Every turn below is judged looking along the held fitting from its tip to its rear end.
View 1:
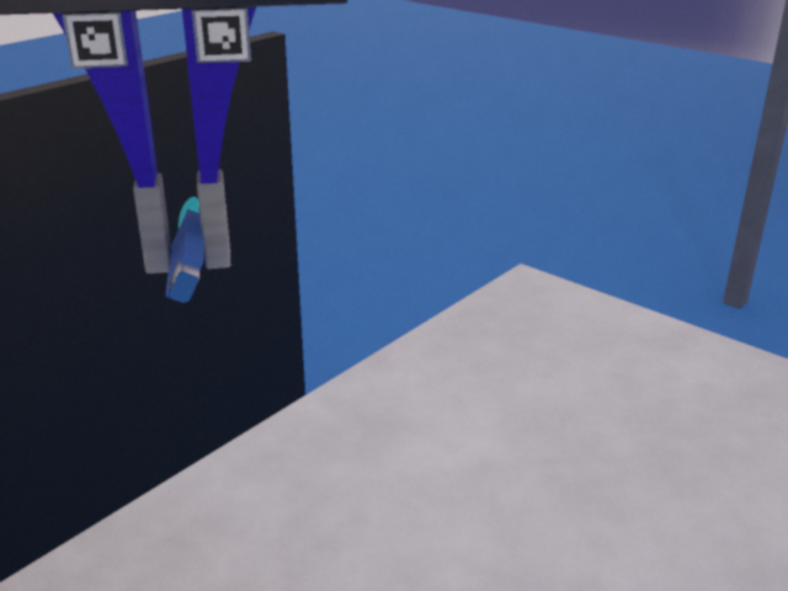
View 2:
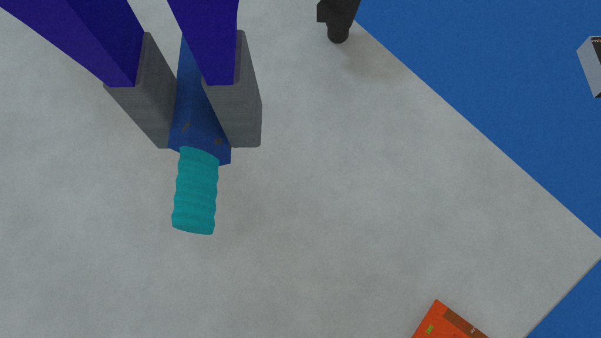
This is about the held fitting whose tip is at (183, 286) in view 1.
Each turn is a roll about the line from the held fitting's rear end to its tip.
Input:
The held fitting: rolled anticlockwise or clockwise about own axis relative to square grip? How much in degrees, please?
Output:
clockwise, 27°
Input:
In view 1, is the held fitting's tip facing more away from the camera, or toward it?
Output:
toward
